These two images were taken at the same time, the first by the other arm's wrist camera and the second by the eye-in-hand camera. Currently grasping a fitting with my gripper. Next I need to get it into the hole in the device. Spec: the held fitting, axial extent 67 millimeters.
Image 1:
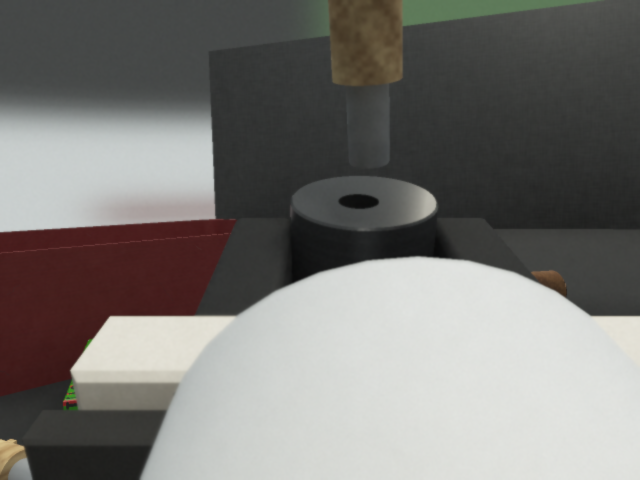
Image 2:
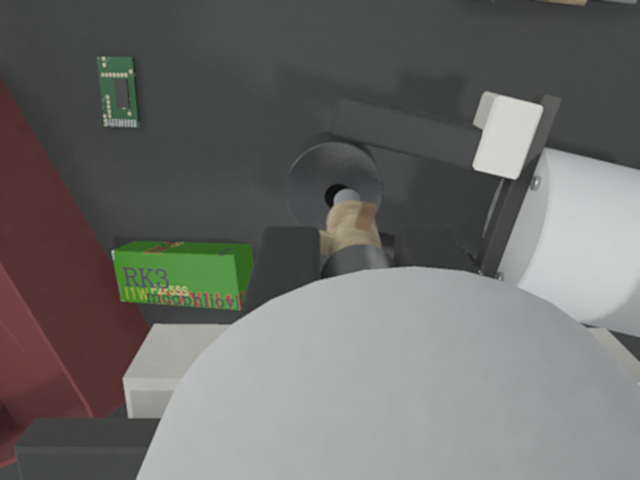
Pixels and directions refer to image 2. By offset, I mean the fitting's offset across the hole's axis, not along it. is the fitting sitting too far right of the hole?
yes
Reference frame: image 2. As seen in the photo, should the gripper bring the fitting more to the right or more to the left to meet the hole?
It should bring it more to the left.
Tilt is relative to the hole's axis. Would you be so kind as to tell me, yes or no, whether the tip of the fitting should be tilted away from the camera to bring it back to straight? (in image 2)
Yes
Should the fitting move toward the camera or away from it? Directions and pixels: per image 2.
away
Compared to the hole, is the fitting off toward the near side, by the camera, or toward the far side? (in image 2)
Toward the near side, 1 mm.
